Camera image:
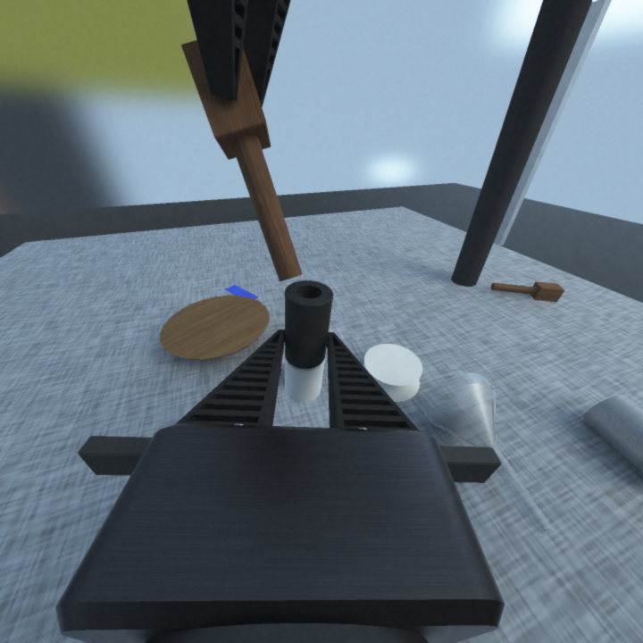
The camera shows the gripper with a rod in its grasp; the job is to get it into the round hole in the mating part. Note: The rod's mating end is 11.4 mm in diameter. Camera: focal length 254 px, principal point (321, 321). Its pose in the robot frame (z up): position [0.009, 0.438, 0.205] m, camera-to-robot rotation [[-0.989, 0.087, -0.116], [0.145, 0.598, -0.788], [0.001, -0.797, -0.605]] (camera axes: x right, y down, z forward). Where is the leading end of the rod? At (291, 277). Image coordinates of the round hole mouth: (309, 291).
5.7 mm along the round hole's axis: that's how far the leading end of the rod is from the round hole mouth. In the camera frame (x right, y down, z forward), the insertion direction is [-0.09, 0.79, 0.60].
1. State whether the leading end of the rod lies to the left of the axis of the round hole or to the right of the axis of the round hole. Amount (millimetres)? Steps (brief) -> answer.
Tip at (291, 277), round hole at (309, 291)
Gap along the axis ≈ 5.7 mm
Pushed straight in, it lands at (290, 288)
Its miss has a component of 18.6 px to the left
Scale that way ≈ 2.08 px/mm
Offset = 18.6 / 2.08 = 8.9 mm
So: 8.9 mm left

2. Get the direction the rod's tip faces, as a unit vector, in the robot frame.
[-0.24, 0.42, -0.88]

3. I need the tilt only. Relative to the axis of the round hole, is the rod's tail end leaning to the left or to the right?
left

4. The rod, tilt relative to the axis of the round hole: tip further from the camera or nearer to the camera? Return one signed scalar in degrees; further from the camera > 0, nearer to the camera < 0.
-25

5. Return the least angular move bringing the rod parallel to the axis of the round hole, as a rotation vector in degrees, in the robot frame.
[-26, -19, -2]

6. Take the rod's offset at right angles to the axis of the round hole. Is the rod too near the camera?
No

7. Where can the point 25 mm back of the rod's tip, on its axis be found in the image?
(272, 224)

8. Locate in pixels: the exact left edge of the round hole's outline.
(296, 291)

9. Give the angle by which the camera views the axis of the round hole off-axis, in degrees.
60

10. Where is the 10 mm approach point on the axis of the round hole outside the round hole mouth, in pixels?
(310, 272)

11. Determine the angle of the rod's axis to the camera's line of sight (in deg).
88

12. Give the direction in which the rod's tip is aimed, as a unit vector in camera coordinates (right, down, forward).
[0.30, 0.93, 0.23]

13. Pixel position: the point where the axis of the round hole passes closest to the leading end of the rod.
(310, 281)

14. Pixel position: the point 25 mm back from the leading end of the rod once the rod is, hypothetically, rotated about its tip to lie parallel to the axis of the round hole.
(291, 223)
